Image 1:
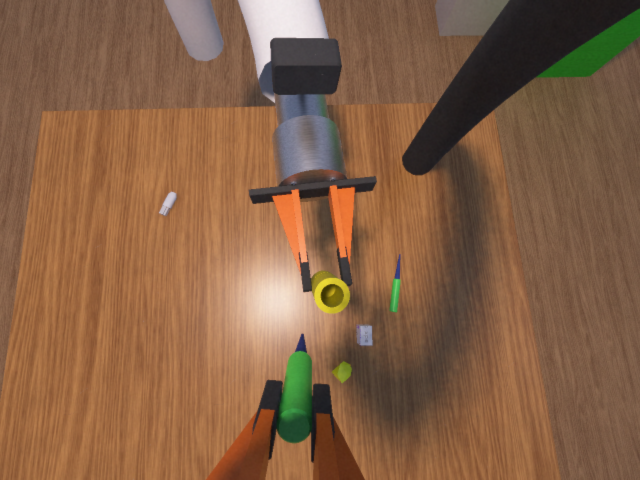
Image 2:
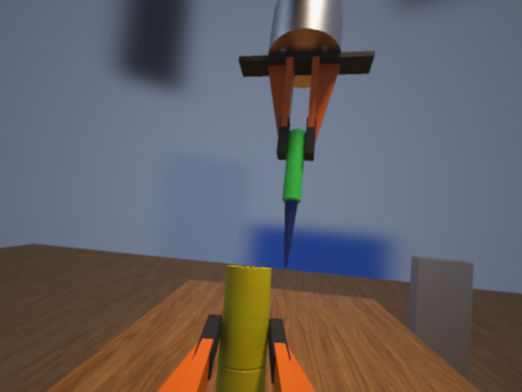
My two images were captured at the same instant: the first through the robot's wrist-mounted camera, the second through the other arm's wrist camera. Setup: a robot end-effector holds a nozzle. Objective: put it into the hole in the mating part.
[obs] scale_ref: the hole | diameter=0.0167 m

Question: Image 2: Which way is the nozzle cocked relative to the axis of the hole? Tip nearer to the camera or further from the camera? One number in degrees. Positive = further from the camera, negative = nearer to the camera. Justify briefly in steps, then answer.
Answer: If it were straight, the nozzle would be seen about 89° from end-on
It's seen about 92° from end-on
Its back end leans 92 - 89 = 3° further from the camera, so its tip points nearer to the camera
Answer: -3
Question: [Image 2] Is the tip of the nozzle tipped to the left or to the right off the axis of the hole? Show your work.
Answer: Tip at [285, 267]
50 mm back along its center line: [291, 196]
If it were straight, that would be at [288, 194]
The difference has a component of 3.7 px to the right
At about 1.39 px/mm, that's 3.7 / 1.39 = 2.7 mm
Its back end leans asin(2.7 / 50) = 3° that way, so its tip points to the left
Answer: left
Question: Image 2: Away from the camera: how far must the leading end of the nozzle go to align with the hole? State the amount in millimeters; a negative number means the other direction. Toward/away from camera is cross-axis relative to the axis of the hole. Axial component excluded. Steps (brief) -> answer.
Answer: Tip at [285, 267], hole at [249, 267]
Gap along the axis ≈ 0.5 mm
Pushed straight in, it lands at [285, 268]
Its miss has a component of 1.3 px further from the camera
Scale that way ≈ 0.05 px/mm
Offset = 1.3 / 0.05 = 26.0 mm
Answer: -26.0
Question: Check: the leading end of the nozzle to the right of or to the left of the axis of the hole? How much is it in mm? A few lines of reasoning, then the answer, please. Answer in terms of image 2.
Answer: Tip at [285, 267], hole at [249, 267]
Gap along the axis ≈ 0.5 mm
Pushed straight in, it lands at [285, 268]
Its miss has a component of 36.1 px to the right
Scale that way ≈ 1.62 px/mm
Offset = 36.1 / 1.62 = 22.3 mm
Answer: right, 22.3 mm
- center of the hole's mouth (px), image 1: [332, 295]
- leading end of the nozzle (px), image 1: [302, 334]
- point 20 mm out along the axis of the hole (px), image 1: [335, 300]
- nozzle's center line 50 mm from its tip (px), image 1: [299, 365]
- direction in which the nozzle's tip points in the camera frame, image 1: [-0.03, -0.03, 1.00]
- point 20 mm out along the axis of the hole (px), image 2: [251, 231]
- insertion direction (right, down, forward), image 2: [-0.06, 0.97, -0.24]
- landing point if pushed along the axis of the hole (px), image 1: [302, 334]
